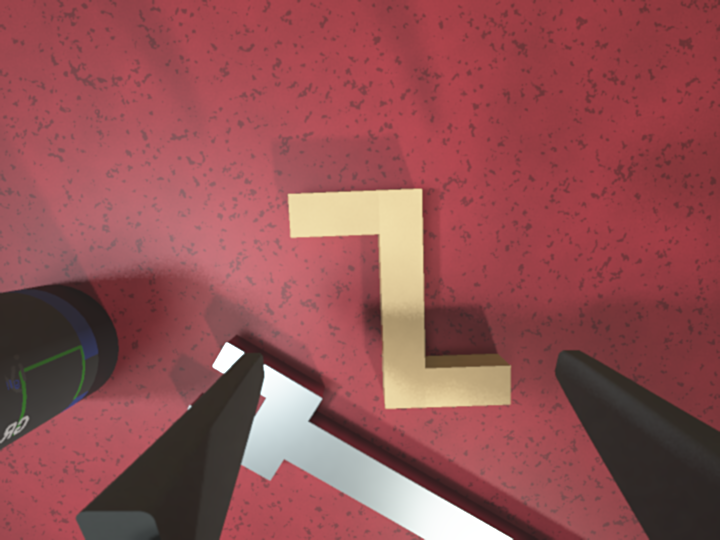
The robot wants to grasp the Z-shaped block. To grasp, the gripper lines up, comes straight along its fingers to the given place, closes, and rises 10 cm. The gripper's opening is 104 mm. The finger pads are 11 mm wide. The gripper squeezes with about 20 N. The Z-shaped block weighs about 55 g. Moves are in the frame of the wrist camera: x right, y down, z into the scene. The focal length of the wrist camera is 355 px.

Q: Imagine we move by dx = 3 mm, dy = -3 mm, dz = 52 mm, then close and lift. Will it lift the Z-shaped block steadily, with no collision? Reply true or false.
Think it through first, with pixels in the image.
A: Open fingertips: (298, 332) and (504, 330)
Their height above the table: 9 mm
Way in: clear.
The fingers overlap it by 10 mm from their tips.
Width at the pads: 19 mm
Once gripped, the pads press on it head-on.
Weight: about 55 g
Center of mass: (401, 299)
The pads can hold that.
Answer: true
